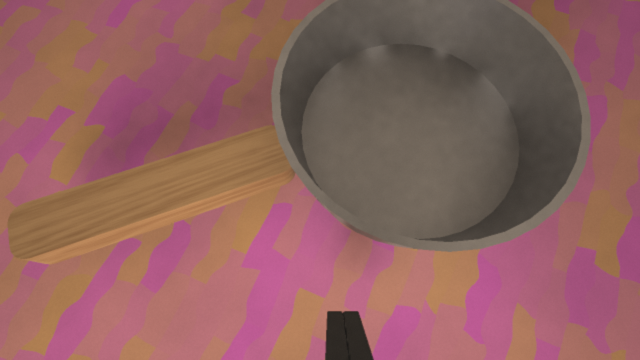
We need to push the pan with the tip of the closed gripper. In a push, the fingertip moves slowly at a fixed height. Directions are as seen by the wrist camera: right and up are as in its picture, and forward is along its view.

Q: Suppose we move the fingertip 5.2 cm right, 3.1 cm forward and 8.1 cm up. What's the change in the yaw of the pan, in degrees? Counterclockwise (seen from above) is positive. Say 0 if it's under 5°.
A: 31

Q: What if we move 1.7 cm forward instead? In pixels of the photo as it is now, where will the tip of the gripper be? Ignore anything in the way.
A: (340, 310)
